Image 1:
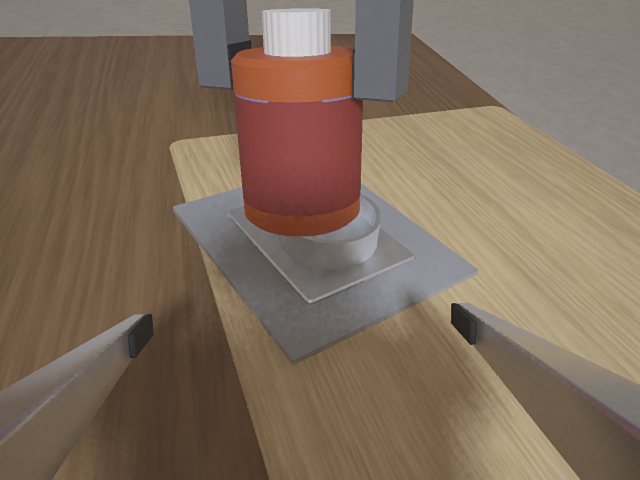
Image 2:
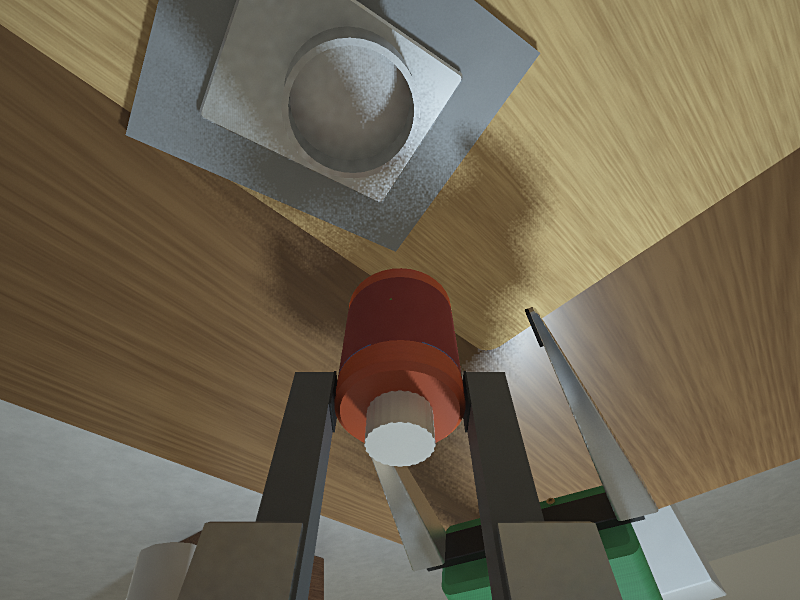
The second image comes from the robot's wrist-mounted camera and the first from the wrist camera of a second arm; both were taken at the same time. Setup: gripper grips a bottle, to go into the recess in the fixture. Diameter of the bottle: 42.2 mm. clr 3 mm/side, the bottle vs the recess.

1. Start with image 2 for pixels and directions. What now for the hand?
Tilt the bottle's tail end 6° to the right and 8° further from the camera, pivoting on its leading end. Shift the bottle 6 mm to the left and 66 mm nearer to the camera. Then slide it straight in.
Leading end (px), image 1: (302, 213)
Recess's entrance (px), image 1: (330, 212)
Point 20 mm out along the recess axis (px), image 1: (332, 179)
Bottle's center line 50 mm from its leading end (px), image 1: (298, 71)
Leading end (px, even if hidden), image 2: (399, 308)
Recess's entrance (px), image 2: (352, 115)
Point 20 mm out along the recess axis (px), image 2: (355, 136)
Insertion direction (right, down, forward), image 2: [-0.13, -0.68, 0.73]
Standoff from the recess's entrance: 43 mm
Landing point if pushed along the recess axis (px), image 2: (388, 248)
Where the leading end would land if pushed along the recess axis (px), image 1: (299, 297)
